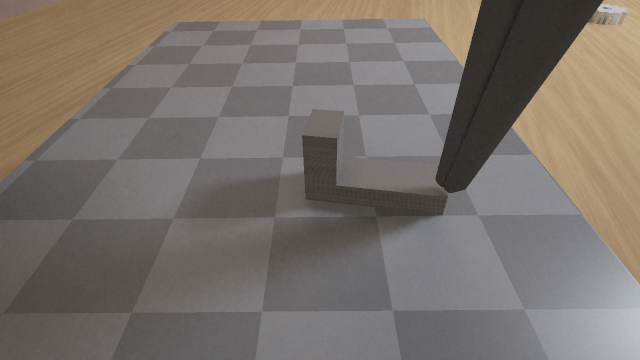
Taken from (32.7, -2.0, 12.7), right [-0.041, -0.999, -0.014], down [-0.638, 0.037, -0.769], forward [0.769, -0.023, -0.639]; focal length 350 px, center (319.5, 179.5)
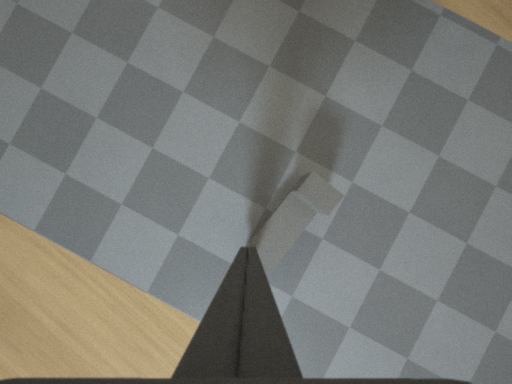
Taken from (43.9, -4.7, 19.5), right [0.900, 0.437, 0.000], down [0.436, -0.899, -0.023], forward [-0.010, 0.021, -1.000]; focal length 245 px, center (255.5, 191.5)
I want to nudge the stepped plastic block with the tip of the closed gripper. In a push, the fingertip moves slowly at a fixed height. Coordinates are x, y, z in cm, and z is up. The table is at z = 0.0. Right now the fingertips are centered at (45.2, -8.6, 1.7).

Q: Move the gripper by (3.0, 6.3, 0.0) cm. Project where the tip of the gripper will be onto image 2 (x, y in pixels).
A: (322, 192)

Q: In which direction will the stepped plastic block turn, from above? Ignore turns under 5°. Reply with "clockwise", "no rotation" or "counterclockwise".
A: no rotation
